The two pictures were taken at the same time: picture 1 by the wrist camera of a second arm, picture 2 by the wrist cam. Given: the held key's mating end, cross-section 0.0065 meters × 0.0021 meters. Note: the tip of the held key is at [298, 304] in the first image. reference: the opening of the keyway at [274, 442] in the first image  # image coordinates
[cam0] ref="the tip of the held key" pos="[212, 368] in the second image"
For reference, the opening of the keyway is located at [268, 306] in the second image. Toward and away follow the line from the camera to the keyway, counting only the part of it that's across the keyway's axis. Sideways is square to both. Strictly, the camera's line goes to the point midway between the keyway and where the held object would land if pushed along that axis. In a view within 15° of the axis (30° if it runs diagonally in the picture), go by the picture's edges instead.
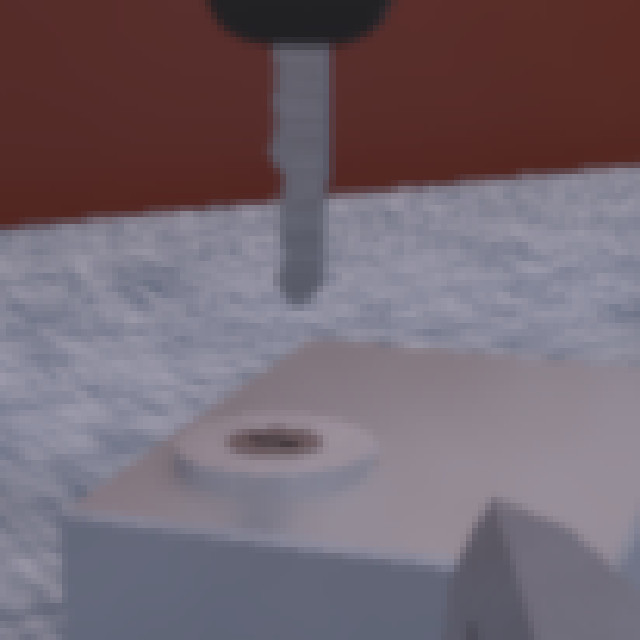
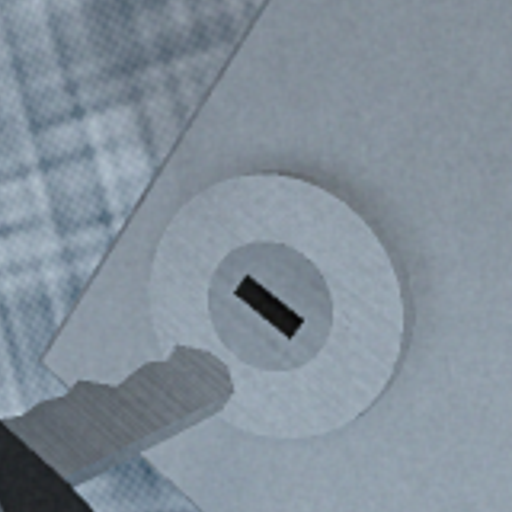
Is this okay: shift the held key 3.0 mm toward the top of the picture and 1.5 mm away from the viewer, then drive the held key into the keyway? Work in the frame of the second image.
No. Twist the held key 2° clockwise, as seen from its tail end. Then make that move, and guide it straight in.
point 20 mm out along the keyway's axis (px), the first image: [273, 286]
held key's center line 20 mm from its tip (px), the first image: [298, 137]
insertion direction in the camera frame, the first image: [0.00, 0.94, 0.34]
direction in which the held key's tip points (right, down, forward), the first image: [0.00, 0.94, 0.34]
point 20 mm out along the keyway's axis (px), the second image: [172, 345]
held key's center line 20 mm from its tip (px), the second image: [92, 423]
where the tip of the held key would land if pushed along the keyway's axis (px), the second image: [296, 329]
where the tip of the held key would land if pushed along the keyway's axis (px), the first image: [298, 445]
